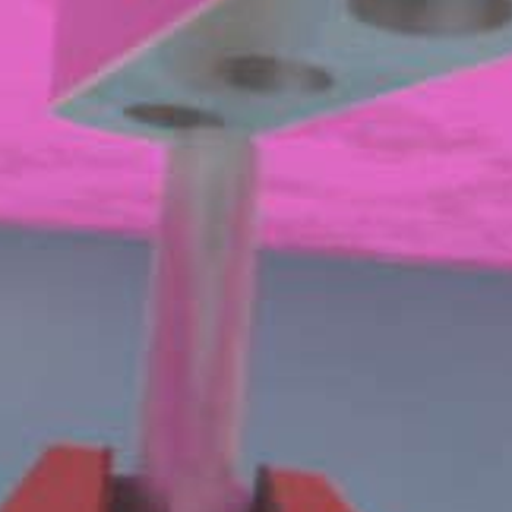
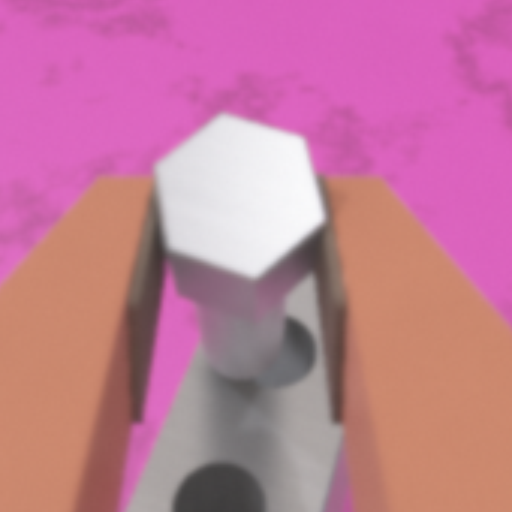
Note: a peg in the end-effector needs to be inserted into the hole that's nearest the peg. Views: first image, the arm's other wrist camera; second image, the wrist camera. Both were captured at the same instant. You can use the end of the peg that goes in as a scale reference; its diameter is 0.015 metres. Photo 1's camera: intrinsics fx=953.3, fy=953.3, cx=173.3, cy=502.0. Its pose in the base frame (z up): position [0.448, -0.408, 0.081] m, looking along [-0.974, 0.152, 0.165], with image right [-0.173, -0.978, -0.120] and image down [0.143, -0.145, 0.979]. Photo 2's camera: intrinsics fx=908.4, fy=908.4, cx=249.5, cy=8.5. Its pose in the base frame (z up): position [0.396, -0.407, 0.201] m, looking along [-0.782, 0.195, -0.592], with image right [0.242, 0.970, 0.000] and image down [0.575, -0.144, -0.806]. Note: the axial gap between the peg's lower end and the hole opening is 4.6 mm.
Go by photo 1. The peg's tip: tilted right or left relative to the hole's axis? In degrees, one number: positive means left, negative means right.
1
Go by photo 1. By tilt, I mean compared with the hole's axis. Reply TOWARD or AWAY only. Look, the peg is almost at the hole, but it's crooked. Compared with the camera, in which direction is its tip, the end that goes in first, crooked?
AWAY
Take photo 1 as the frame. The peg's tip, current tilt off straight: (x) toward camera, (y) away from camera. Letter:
y
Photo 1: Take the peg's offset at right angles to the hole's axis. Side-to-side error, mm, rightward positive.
6 mm
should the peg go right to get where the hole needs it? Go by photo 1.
no
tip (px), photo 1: (212, 155)
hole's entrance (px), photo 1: (173, 118)
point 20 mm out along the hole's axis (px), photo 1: (158, 254)
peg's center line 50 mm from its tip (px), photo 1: (183, 476)
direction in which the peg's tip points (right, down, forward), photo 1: [0.09, -0.98, 0.19]
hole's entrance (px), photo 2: (276, 349)
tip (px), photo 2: (241, 336)
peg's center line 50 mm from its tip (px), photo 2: (239, 247)
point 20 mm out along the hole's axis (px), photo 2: (277, 282)
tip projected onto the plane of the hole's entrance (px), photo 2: (241, 350)
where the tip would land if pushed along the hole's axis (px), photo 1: (216, 123)
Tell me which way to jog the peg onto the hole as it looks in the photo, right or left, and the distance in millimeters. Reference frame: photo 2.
Right, 6 millimeters
